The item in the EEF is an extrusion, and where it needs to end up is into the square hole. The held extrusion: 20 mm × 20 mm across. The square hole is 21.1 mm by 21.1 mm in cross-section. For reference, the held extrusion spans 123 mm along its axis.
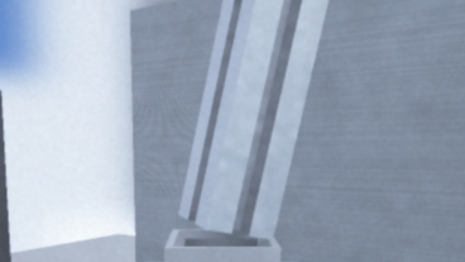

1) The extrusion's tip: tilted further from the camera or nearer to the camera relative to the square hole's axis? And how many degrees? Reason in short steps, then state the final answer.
If it were straight, the extrusion would be seen about 81° from end-on
It's seen about 83° from end-on
Its rear end leans 83 - 81 = 2° further from the camera, so its tip points nearer to the camera
Final answer: Nearer, 2 degrees

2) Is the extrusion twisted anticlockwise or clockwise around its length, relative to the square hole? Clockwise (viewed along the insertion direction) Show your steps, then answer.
Across its tip, its midline runs from [191, 221] to [255, 231]
Matched to the square hole, that would run from [188, 219] to [259, 234]
So it's rolled about 24° anticlockwise
Final answer: Anticlockwise

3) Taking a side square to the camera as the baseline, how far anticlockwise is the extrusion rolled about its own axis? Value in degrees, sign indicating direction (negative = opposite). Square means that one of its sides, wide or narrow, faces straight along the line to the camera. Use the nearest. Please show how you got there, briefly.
Across its tip, its midline runs from [191, 221] to [255, 231]
Square to the camera, that would run from [188, 218] to [259, 234]
So it's rolled about 27° anticlockwise
Final answer: 27
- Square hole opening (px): [221, 238]
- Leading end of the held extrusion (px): [224, 226]
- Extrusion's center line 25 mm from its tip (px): [243, 137]
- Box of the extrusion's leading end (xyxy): [178, 214, 272, 239]
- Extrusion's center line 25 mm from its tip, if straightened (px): [224, 134]
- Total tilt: 12 degrees
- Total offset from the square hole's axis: 1.9 mm
